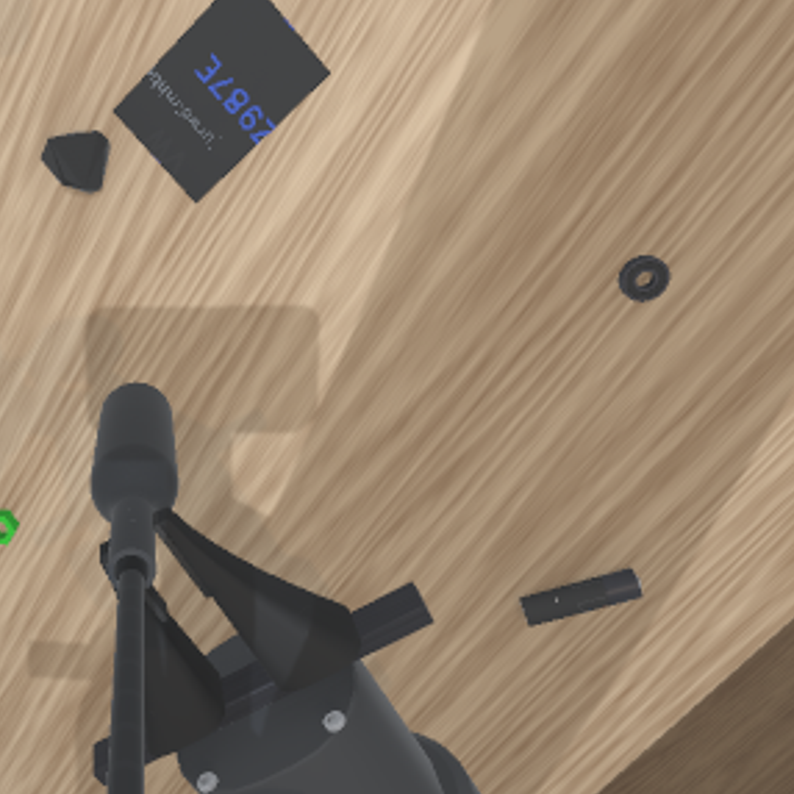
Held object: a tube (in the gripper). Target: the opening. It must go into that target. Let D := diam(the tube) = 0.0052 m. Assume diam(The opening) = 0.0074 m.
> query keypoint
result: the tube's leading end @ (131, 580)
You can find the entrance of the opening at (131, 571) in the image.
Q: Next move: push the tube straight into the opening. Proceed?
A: Yes. It's lined up and straight, so guide it straight in.
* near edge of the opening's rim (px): (132, 554)
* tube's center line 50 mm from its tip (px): (127, 720)
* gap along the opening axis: 4.6 mm
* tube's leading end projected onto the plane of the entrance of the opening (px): (131, 571)
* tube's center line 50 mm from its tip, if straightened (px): (127, 720)
